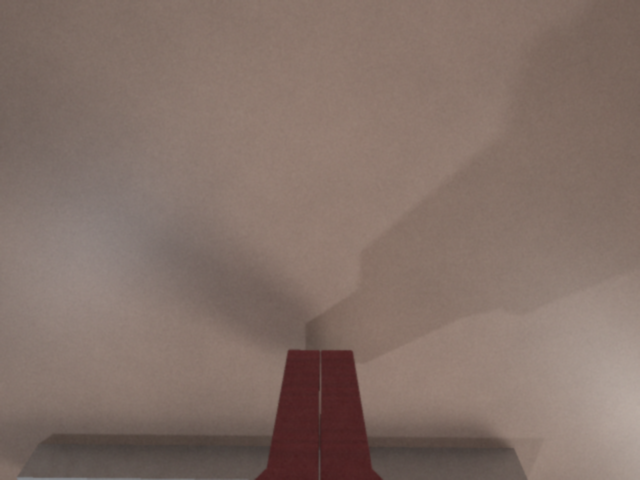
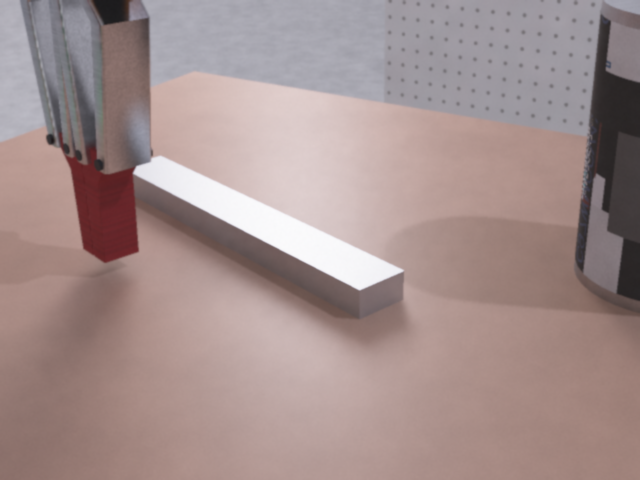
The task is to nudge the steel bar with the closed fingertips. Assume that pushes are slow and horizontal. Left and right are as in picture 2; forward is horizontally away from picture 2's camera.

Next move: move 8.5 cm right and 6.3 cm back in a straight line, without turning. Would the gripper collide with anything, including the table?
No
